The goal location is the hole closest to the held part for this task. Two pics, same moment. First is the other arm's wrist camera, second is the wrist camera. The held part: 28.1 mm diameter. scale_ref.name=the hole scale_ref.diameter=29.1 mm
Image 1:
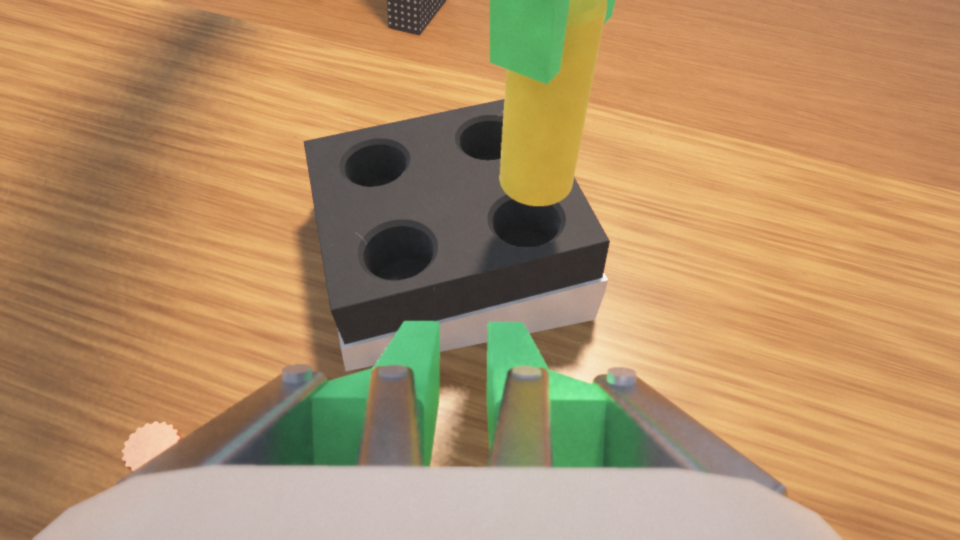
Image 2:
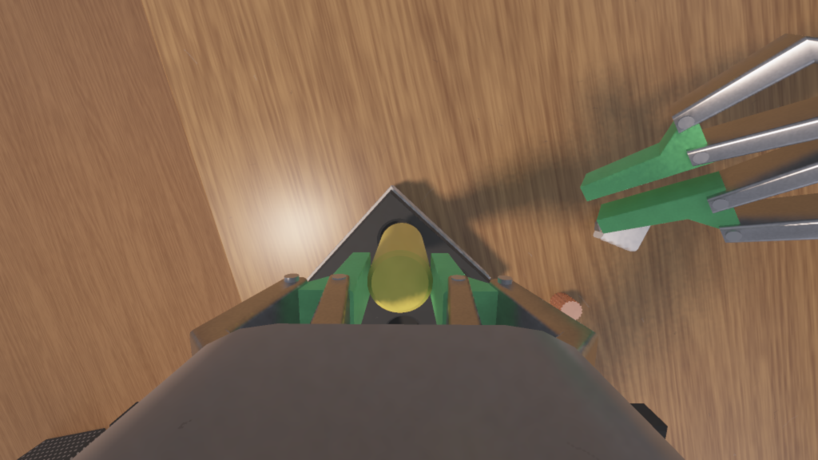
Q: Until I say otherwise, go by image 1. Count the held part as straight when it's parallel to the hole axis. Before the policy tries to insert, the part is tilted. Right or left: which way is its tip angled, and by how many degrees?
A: Left, 3 degrees

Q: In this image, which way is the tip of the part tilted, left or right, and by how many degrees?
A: Left, 3 degrees

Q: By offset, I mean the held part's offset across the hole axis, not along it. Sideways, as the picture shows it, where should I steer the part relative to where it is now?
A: Further left

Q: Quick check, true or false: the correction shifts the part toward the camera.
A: False

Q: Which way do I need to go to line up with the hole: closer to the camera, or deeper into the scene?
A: Deeper into the scene.
